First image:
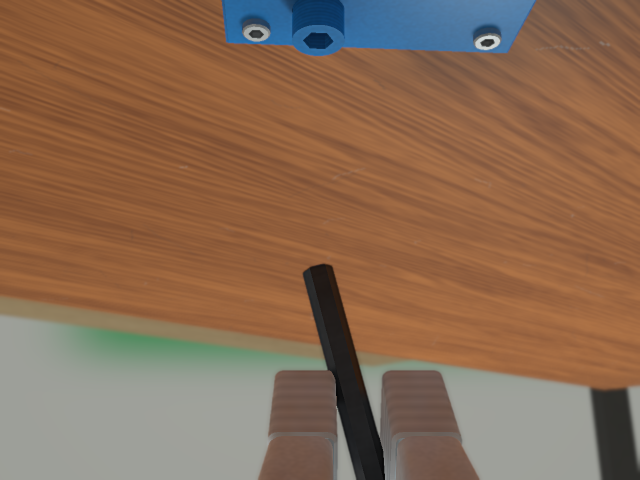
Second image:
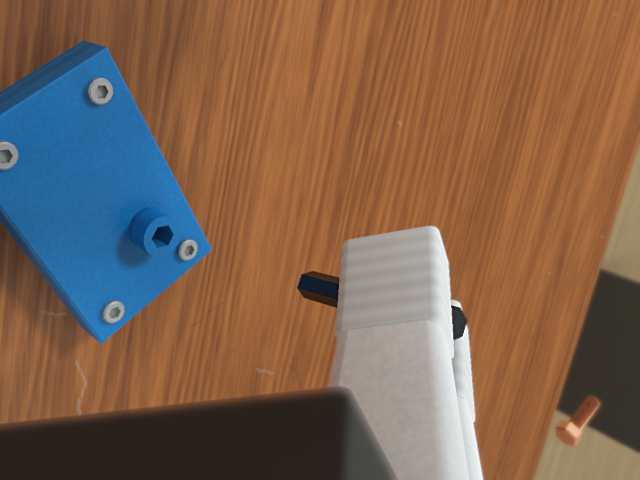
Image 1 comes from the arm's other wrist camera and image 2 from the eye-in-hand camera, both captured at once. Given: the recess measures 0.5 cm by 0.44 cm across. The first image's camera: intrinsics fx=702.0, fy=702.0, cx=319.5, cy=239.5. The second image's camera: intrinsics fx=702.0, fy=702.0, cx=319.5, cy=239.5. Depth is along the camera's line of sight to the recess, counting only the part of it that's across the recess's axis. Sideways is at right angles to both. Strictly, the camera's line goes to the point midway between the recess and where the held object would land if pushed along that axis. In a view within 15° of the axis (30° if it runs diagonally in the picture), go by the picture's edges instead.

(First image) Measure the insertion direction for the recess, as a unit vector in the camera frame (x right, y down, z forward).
[0.00, -0.95, 0.32]
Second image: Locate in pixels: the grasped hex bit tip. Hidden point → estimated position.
[307, 284]
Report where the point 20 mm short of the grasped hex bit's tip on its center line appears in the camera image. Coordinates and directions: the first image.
[351, 397]
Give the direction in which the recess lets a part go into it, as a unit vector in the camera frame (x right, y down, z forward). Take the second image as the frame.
[-0.69, -0.32, 0.65]
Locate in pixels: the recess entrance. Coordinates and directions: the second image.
[162, 236]
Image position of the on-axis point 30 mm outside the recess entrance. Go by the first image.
[318, 214]
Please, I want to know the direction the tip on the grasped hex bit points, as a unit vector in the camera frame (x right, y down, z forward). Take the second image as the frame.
[-0.61, -0.12, 0.78]
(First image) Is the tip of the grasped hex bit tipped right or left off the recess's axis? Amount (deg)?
15 degrees left
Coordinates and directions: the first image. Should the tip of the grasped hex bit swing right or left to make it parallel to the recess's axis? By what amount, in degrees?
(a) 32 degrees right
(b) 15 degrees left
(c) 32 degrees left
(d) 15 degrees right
d
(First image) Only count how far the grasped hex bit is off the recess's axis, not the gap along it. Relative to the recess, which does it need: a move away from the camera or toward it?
toward
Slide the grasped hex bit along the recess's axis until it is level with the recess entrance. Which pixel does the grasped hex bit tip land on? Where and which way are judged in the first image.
[317, 60]
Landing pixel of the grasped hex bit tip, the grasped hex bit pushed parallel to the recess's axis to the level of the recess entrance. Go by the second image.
[183, 218]
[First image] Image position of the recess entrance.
[318, 40]
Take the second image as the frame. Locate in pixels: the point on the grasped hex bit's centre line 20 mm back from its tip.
[389, 306]
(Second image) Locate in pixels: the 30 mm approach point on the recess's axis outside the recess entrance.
[258, 292]
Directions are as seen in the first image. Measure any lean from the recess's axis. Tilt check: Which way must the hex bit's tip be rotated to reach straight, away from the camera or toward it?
The tip must be rotated 2° away from the camera.
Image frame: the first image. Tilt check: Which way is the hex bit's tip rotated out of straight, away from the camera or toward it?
The tip is rotated 2° toward the camera.
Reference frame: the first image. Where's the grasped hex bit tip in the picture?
[316, 267]
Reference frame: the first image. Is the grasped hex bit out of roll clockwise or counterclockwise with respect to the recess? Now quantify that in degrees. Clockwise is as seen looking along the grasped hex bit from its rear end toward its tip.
4 degrees counterclockwise
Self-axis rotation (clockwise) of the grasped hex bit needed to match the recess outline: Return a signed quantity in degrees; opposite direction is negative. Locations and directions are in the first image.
4
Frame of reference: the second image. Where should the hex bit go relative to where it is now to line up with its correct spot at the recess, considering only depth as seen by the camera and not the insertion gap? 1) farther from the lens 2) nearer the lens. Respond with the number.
2
